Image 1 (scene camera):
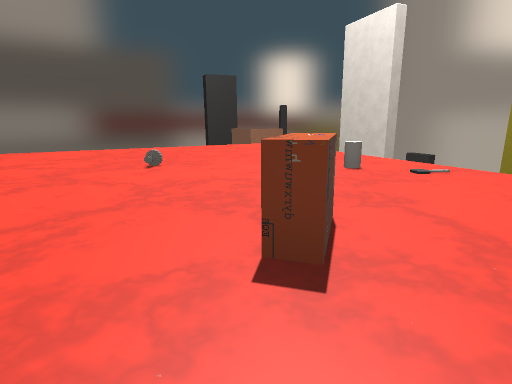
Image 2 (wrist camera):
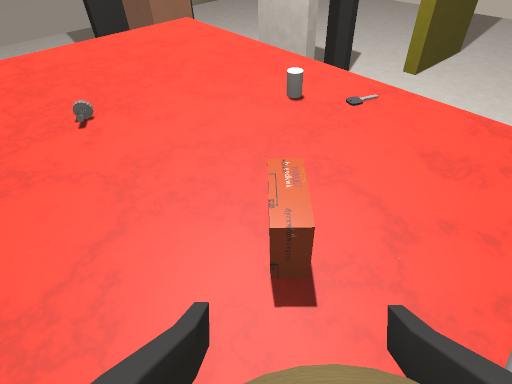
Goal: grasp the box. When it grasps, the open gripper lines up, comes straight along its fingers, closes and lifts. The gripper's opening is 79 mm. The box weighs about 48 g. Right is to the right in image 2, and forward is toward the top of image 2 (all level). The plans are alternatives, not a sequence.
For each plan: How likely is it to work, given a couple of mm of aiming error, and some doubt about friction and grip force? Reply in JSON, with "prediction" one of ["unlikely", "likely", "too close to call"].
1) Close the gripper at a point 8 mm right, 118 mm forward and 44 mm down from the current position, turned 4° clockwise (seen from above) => {"prediction": "likely"}
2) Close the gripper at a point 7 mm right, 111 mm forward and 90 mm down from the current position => {"prediction": "likely"}
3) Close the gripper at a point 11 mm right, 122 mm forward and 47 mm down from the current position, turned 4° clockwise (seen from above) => {"prediction": "likely"}
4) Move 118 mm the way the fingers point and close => {"prediction": "unlikely"}
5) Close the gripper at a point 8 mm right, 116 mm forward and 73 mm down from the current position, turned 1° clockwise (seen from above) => {"prediction": "likely"}
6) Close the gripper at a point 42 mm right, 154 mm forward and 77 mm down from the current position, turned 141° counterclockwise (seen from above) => {"prediction": "unlikely"}
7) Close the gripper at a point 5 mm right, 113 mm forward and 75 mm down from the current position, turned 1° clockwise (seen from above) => {"prediction": "likely"}
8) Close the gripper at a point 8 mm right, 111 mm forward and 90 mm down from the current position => {"prediction": "likely"}
